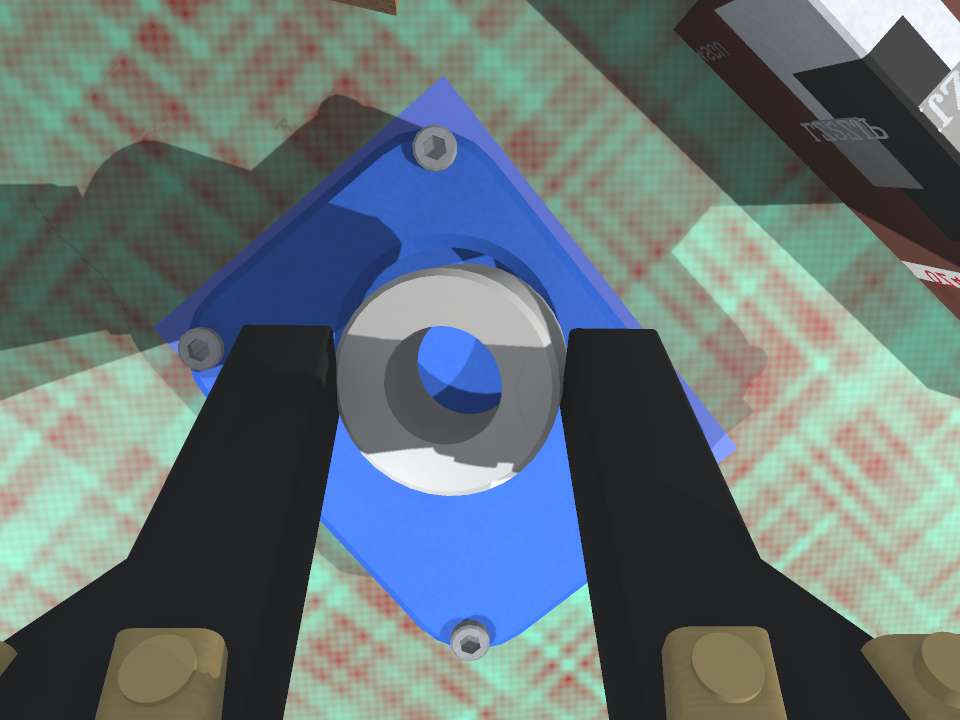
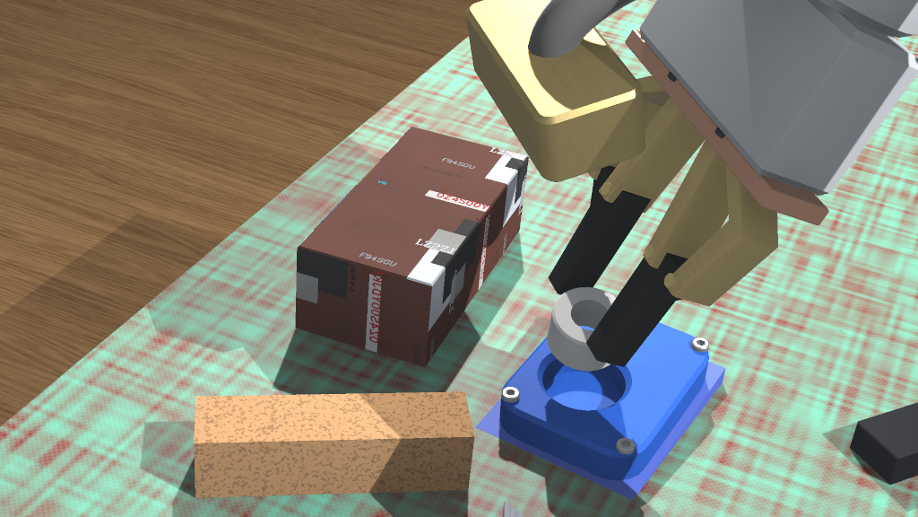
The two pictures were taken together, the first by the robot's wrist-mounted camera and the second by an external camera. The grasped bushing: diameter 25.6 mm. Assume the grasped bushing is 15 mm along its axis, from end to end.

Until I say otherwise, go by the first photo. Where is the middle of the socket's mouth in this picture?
(448,348)

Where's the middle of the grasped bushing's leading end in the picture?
(467,363)

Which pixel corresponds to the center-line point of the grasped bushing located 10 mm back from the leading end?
(451,378)

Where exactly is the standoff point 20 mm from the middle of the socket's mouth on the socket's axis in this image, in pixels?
(447,376)

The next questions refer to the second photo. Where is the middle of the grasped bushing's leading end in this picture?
(583,340)

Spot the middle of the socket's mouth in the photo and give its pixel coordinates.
(584,377)

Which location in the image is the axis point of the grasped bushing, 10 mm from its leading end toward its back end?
(588,323)

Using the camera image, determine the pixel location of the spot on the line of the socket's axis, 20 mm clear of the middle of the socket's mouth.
(589,334)

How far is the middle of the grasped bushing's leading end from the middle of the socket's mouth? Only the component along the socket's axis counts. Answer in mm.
15 mm

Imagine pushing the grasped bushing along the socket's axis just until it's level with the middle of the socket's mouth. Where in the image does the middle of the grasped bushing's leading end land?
(580,372)

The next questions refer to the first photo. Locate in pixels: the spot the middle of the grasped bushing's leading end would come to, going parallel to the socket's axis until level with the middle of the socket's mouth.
(465,344)

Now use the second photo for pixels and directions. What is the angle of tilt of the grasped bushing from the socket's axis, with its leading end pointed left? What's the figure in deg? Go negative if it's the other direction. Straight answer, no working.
4

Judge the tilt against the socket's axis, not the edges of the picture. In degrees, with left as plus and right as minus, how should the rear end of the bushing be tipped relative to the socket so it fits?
+4°

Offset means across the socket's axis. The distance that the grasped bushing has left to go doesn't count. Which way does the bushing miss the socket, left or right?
left

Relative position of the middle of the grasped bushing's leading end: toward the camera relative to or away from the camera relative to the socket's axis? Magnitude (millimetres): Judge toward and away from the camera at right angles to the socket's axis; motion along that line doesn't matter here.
away, 2 mm

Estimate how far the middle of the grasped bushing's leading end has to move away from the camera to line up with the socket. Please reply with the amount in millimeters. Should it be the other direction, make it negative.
-2

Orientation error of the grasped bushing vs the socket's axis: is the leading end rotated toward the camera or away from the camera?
away

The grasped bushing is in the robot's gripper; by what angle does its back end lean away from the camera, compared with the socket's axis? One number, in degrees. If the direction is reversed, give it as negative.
-11
